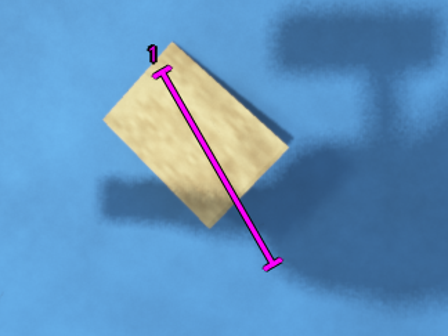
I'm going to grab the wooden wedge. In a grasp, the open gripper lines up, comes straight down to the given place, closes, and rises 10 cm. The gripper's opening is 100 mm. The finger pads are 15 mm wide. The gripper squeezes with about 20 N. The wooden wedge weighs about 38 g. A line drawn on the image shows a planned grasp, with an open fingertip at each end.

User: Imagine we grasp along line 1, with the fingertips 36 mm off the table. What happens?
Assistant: The fingers miss it, and close on air.
